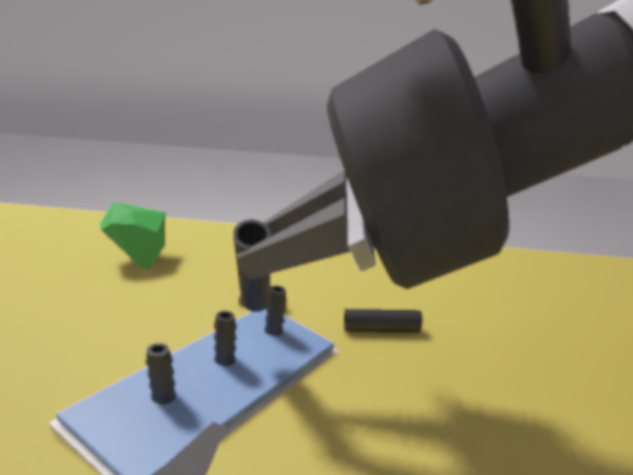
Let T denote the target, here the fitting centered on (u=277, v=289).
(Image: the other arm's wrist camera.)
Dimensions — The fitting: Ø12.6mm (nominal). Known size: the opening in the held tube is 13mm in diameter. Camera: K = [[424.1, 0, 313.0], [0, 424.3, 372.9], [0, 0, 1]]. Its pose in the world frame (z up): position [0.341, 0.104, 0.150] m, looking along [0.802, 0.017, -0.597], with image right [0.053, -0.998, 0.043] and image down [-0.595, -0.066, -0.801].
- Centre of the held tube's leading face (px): [255, 299]
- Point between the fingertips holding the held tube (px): [247, 255]
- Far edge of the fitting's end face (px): [277, 284]
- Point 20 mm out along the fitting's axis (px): [280, 257]
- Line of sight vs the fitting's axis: 60 deg
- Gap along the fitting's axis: 4.4 mm
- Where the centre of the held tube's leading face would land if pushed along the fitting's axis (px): [255, 306]
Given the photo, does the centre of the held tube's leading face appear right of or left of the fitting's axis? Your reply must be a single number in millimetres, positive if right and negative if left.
-11.7
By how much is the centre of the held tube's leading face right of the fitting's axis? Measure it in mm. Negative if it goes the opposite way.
-11.7
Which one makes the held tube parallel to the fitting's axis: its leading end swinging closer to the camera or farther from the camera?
Closer
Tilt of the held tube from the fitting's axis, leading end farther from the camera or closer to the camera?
Farther
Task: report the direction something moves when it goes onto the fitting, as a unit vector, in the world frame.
[0.07, 0.10, -0.99]
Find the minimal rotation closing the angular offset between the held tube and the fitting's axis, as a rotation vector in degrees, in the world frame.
[0, 26, 3]
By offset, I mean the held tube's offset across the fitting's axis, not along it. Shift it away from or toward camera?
Away
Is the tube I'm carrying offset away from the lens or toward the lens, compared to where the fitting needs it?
It's offset toward the lens.
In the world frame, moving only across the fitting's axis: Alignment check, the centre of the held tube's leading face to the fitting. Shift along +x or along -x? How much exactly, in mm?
+x, 22.3 mm
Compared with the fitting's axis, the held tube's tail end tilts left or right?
Left
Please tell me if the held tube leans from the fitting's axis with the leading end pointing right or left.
Right
